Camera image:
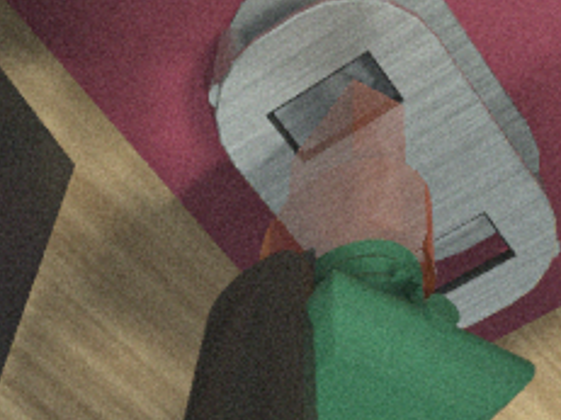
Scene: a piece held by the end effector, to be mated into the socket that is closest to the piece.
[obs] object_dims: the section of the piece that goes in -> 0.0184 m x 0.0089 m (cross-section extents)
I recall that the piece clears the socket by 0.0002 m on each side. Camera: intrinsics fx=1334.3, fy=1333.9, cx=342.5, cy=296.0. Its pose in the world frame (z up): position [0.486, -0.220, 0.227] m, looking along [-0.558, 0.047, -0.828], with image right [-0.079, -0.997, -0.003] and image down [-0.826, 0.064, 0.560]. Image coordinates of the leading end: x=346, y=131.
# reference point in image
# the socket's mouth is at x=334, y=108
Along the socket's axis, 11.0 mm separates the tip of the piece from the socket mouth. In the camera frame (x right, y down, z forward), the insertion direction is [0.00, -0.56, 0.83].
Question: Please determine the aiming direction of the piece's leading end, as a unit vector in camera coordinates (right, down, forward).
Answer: [0.01, -0.69, 0.73]

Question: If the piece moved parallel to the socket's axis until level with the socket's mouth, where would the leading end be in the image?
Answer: x=346, y=100

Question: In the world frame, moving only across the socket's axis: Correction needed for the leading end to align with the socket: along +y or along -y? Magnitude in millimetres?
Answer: 2 mm +y

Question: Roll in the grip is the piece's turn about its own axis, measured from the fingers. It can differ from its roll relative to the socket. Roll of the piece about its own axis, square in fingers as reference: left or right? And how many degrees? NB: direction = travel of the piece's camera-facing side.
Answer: 22.9° left

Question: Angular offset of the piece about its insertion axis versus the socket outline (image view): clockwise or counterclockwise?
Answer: counterclockwise

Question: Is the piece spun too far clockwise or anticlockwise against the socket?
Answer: anticlockwise

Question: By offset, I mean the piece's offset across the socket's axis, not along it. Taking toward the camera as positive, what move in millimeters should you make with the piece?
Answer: -1 mm

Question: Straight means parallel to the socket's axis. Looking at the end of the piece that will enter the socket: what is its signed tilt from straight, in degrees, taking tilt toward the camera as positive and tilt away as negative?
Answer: 9.3°

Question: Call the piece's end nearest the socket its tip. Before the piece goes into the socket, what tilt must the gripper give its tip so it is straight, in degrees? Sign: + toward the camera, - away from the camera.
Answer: -9.3°

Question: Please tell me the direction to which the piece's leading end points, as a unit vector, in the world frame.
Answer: [0.16, -0.02, -0.99]

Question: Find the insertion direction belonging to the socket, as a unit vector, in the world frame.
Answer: [0.00, 0.00, -1.00]

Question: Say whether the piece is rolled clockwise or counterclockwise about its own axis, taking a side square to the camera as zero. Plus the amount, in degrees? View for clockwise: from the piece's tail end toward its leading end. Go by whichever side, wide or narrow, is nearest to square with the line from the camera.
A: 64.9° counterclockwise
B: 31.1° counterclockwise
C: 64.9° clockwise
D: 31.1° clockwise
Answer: D
